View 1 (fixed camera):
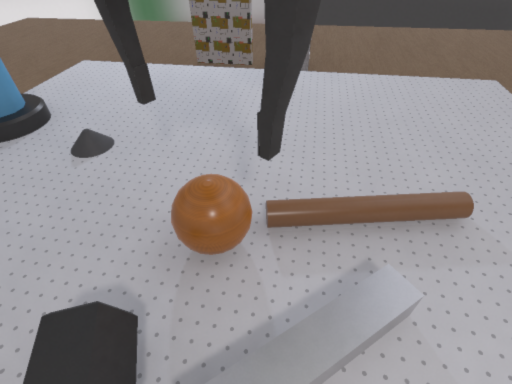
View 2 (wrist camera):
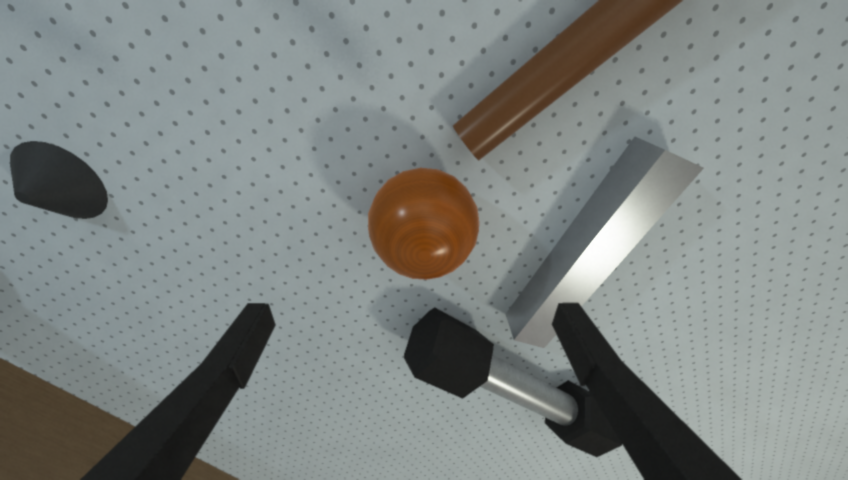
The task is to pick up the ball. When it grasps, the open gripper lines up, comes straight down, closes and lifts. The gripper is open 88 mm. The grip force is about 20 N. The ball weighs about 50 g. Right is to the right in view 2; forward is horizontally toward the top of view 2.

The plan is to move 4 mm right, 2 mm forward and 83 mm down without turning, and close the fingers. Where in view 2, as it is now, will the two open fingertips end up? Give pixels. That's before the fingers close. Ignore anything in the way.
[340, 196] and [506, 197]

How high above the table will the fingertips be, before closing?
9 mm

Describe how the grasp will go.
It's held firmly, and lifts cleanly.
